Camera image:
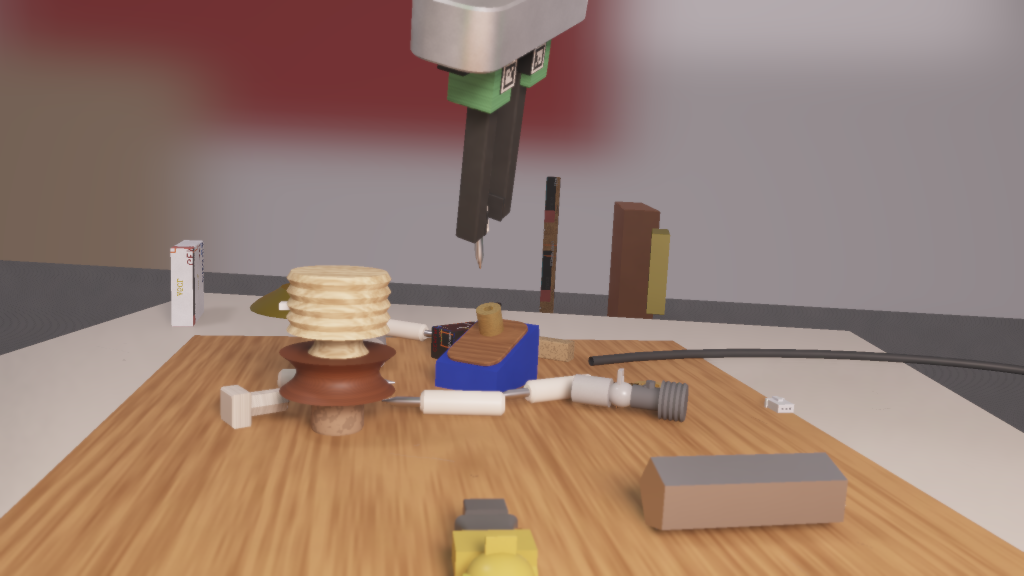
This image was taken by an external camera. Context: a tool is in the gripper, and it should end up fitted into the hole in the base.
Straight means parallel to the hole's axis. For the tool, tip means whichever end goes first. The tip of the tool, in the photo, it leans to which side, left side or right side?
left
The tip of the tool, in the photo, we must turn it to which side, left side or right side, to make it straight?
right
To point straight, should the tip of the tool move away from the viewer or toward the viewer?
away
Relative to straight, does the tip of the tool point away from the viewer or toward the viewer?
toward
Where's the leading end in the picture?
(480, 268)
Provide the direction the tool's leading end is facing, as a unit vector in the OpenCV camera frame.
[0.05, 0.99, 0.10]
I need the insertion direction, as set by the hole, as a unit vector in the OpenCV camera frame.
[0.12, 0.89, 0.45]
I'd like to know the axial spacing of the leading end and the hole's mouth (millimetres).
28 mm
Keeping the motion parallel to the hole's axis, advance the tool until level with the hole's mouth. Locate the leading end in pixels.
(486, 308)
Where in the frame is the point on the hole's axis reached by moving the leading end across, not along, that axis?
(482, 269)
